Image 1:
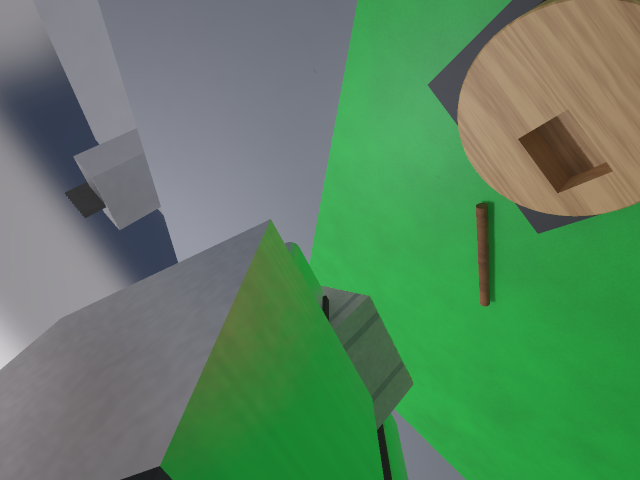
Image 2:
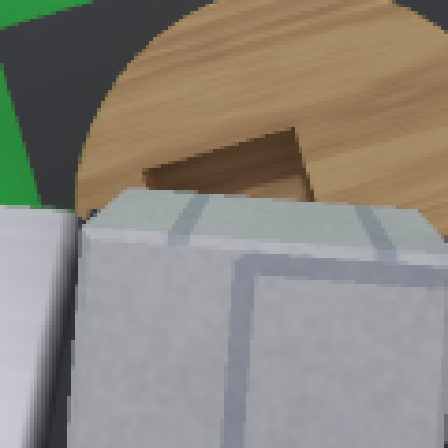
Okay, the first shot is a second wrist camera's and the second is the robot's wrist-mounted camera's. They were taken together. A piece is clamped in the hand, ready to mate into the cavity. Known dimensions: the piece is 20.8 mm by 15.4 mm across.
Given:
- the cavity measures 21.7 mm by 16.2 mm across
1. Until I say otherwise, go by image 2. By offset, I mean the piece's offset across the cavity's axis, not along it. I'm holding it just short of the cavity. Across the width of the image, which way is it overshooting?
To the right.

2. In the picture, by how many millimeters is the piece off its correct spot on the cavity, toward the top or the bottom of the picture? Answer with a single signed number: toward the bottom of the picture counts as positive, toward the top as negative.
-2.6 mm

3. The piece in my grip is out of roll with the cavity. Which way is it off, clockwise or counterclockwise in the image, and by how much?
Clockwise, by 20°.
